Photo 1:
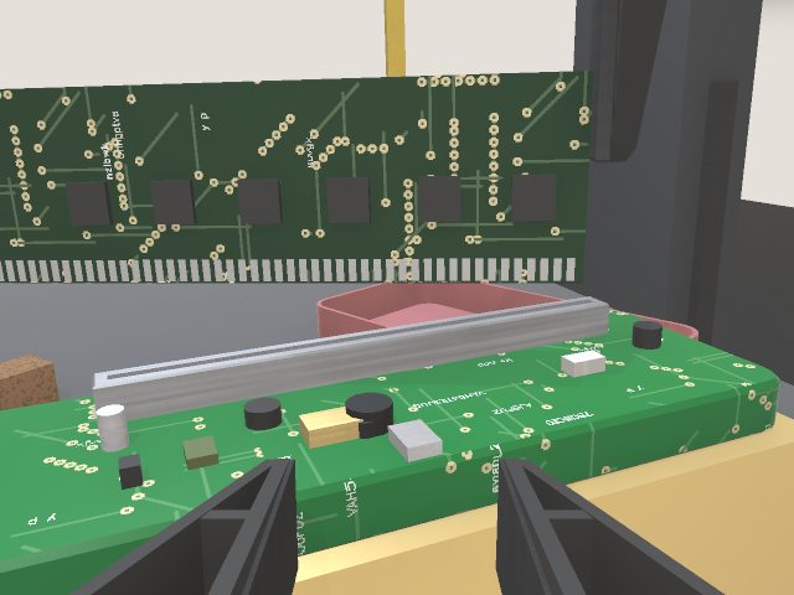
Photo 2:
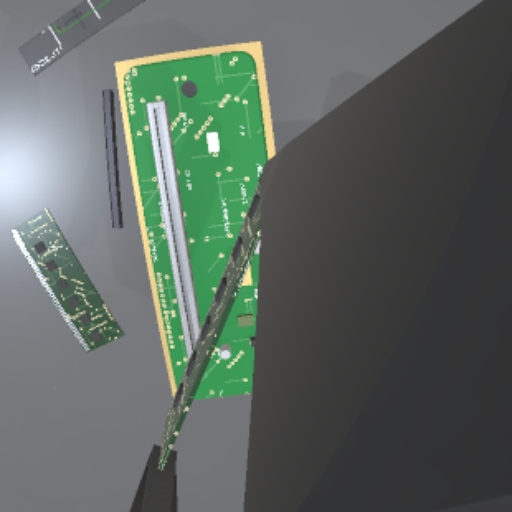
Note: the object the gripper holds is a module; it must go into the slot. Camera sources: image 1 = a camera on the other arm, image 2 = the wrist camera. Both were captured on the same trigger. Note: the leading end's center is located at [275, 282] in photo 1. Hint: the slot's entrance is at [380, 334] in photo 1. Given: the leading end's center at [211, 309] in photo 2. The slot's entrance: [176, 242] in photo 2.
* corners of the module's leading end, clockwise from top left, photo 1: [6, 283], [12, 281], [565, 280], [566, 283]
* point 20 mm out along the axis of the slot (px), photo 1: [376, 232]
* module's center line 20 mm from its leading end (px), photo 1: [266, 157]
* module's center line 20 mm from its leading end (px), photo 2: [210, 335]
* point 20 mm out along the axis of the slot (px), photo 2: [171, 258]
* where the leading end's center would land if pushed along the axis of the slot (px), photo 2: [211, 293]
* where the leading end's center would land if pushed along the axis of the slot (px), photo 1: [282, 370]

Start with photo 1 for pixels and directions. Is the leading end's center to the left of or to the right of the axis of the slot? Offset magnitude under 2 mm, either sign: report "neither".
left

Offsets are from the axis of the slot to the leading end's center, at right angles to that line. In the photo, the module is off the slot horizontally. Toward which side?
The left side

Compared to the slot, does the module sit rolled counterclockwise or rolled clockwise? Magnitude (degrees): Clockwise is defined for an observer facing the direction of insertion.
clockwise, 28°

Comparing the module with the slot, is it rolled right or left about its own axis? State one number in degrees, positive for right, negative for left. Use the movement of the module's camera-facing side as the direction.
-28

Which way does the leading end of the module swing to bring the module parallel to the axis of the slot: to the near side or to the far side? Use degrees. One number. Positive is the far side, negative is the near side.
0

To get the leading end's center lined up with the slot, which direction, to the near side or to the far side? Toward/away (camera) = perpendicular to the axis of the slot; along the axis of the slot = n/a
far side

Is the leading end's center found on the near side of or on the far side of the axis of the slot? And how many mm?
near side, 15.6 mm
